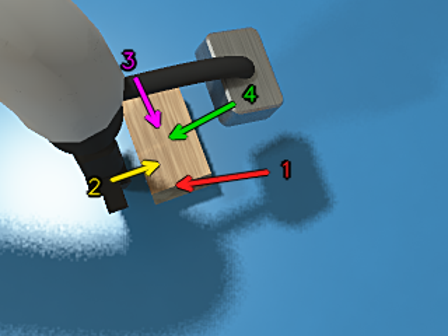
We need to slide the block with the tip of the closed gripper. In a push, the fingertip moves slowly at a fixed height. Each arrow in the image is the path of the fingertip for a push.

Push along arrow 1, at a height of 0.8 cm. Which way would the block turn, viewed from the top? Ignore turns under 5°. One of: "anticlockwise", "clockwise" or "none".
clockwise
